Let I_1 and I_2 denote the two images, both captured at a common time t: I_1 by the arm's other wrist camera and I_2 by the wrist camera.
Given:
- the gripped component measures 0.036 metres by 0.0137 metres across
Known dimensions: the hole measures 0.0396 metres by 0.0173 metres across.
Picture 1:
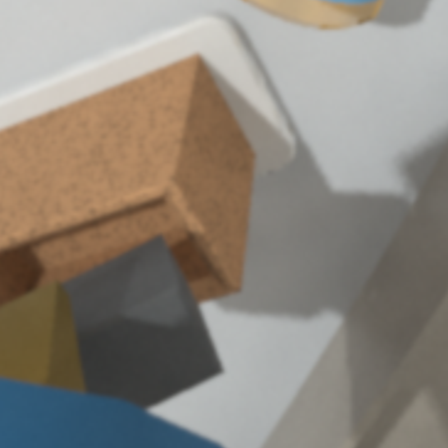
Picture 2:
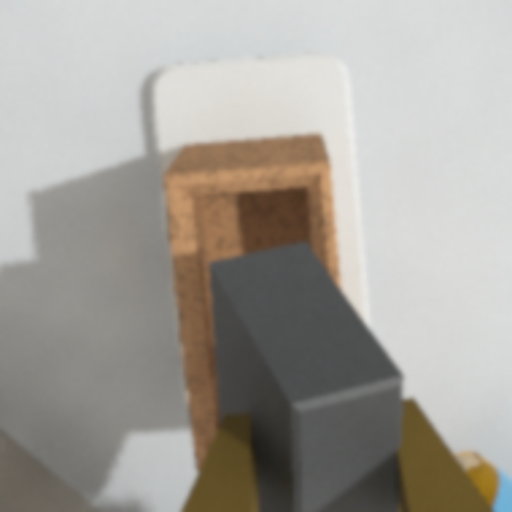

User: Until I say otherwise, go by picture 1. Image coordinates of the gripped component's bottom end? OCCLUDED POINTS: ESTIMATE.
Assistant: [78, 320]
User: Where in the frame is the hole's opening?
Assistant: [80, 279]
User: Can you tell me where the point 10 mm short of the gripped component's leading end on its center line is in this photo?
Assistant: [78, 339]
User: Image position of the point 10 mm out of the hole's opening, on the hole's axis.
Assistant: [68, 319]
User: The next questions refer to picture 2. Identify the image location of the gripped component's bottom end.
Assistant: [260, 354]
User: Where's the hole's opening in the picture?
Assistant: [261, 322]
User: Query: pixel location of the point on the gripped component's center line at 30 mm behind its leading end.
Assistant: [342, 491]
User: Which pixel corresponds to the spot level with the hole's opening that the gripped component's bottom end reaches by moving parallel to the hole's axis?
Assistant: [262, 334]
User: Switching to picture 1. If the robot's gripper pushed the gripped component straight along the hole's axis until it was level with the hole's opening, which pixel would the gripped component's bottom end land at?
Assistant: [90, 276]
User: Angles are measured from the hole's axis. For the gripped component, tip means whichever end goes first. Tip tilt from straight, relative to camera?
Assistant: 28° away from the camera.
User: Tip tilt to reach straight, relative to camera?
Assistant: 28° toward the camera.
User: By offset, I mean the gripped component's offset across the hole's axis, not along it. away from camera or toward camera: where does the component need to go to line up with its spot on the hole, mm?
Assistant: away from camera, 1 mm
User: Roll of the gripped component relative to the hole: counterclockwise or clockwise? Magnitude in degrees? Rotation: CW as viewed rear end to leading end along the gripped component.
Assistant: 0°
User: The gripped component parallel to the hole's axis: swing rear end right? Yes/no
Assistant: no
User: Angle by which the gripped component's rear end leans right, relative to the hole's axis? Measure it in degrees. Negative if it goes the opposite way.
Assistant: +4
